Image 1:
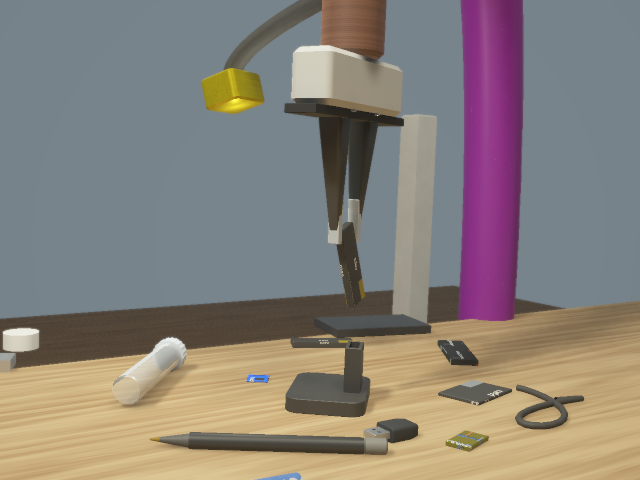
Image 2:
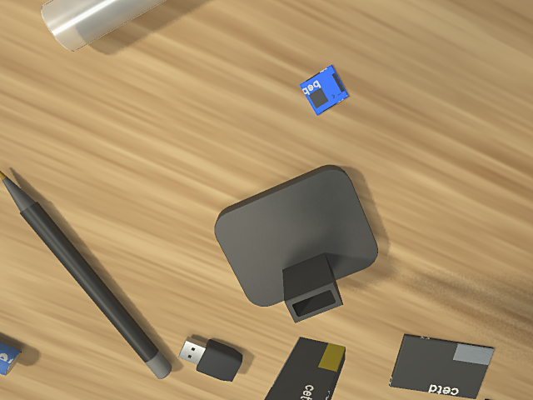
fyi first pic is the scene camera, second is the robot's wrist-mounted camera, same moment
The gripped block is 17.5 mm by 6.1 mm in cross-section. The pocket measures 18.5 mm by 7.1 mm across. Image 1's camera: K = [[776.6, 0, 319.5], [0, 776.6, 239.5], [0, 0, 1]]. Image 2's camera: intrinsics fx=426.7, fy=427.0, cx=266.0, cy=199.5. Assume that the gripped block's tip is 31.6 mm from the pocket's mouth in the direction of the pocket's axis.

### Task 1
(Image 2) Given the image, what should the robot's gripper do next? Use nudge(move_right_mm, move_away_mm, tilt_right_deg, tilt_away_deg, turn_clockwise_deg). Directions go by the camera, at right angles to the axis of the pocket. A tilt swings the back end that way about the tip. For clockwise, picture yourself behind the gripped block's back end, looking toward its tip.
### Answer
nudge(0.0, 0.2, 21, 5, -24)
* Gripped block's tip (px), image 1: (356, 301)
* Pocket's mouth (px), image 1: (354, 344)
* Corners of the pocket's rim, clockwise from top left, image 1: (351, 341), (360, 342), (358, 347), (348, 347)
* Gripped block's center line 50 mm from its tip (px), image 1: (345, 238)
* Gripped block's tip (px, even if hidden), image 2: (322, 347)
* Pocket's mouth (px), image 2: (313, 303)
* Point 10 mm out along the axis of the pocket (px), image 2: (316, 316)
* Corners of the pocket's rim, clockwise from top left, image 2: (291, 304), (330, 289), (336, 302), (297, 317)
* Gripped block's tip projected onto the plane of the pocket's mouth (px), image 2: (313, 303)
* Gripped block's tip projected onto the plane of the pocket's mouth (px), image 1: (354, 344)
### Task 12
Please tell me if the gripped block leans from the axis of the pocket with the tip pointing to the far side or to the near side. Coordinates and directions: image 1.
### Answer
Far side
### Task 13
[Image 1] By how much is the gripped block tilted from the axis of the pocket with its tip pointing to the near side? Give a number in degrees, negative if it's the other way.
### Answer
-19
